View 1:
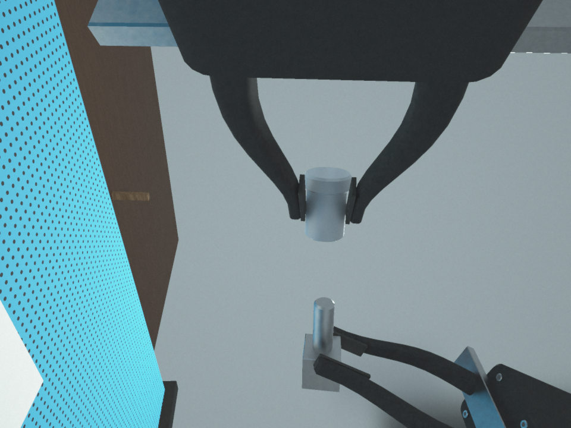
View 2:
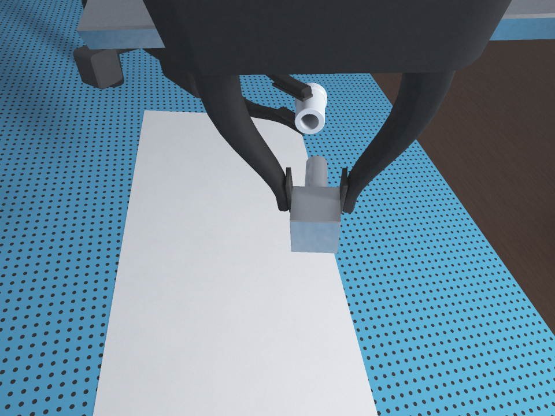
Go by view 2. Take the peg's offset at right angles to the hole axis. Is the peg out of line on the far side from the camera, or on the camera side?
On the camera side, 2.7 mm.

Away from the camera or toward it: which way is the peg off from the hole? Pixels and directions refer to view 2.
toward

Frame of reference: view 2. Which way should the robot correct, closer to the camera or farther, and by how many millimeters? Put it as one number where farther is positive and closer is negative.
+2.7 mm

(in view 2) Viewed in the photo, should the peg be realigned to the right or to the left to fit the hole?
Left

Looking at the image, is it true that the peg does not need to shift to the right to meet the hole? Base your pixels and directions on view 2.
Yes
